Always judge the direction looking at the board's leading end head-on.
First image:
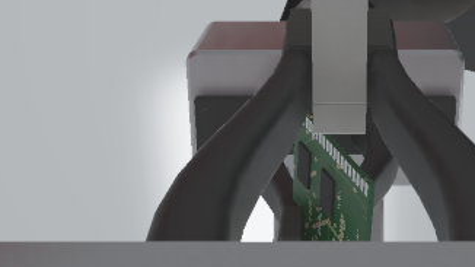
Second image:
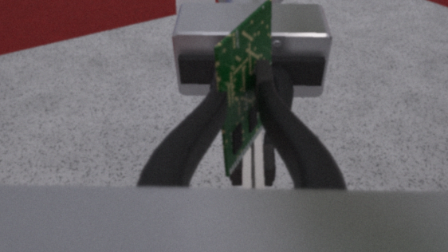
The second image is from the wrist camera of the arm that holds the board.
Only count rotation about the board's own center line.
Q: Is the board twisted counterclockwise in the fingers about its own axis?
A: yes

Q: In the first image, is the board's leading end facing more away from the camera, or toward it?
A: toward
